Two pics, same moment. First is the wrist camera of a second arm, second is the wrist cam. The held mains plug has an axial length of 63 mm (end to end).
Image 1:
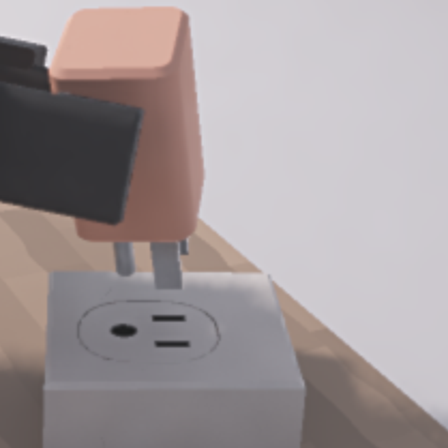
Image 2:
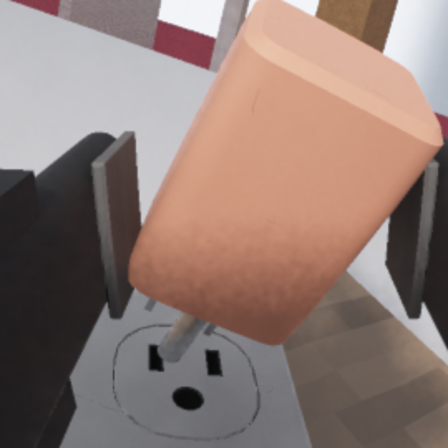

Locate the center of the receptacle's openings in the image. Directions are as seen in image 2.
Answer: (186, 377)
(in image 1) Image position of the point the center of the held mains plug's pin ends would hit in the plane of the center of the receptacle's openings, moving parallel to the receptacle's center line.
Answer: (148, 321)
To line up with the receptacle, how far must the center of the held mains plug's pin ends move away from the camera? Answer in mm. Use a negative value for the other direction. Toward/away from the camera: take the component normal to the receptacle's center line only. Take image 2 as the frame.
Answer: 0.7
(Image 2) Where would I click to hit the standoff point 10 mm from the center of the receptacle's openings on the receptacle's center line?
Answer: (194, 345)
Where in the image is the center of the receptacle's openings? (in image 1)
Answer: (148, 330)
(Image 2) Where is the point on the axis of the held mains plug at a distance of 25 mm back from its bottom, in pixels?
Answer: (228, 248)
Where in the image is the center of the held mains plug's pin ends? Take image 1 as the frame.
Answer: (151, 271)
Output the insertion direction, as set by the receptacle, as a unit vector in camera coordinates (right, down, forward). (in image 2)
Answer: [-0.24, 0.92, 0.30]
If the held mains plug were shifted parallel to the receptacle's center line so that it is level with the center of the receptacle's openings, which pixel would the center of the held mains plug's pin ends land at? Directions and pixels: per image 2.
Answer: (165, 375)
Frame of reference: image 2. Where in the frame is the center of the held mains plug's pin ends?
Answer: (174, 331)
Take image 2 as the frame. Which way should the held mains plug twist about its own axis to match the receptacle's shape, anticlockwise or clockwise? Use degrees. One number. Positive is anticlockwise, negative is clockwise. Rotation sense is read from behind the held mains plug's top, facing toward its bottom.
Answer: 11
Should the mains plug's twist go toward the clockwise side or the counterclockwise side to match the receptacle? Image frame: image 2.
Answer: counterclockwise
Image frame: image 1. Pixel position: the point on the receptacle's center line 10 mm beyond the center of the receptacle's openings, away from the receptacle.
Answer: (150, 292)
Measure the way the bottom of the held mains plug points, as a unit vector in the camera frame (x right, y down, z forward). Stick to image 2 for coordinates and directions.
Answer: [-0.46, 0.80, 0.39]
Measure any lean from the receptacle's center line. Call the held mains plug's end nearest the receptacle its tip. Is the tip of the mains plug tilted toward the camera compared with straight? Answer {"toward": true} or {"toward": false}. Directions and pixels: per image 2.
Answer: {"toward": false}
